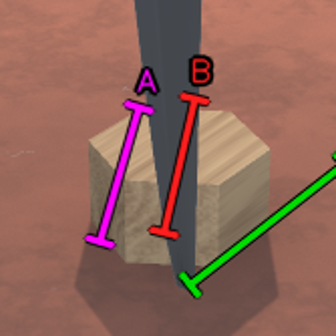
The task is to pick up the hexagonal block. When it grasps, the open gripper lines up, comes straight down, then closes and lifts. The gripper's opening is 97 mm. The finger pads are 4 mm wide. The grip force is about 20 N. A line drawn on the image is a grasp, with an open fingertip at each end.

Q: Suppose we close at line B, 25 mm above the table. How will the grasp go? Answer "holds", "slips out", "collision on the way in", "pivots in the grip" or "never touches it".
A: holds
